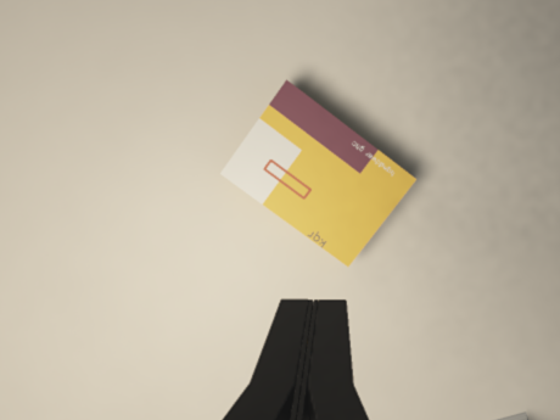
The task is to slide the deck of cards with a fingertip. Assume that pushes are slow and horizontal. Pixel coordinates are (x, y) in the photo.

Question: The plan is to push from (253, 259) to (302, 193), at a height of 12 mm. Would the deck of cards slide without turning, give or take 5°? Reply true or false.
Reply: true
